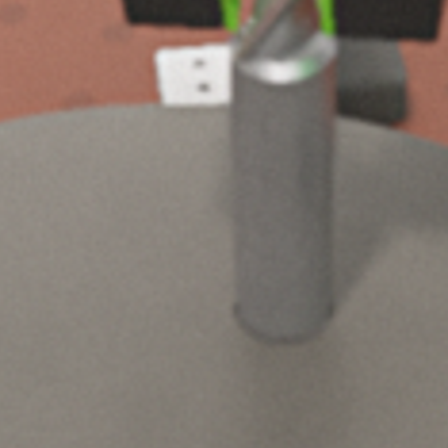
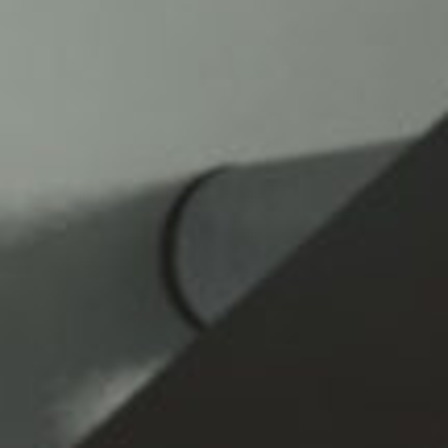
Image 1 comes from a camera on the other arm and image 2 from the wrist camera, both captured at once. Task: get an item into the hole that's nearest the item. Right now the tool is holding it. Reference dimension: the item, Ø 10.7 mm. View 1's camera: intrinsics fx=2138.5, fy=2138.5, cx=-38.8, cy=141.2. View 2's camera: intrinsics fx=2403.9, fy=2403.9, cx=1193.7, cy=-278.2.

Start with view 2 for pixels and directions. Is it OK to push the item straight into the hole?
Yes. It's lined up and straight, so guide it straight in.
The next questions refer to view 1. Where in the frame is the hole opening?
(283, 309)
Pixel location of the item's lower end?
(283, 308)
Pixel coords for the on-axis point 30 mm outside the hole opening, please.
(282, 103)
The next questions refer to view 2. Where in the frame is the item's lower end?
(235, 251)
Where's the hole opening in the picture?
(233, 251)
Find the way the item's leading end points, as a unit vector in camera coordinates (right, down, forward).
[-0.87, 0.20, 0.45]
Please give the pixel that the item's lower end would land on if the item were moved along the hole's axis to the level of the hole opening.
(233, 251)
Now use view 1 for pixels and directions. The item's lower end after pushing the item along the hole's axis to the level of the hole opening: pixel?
(283, 309)
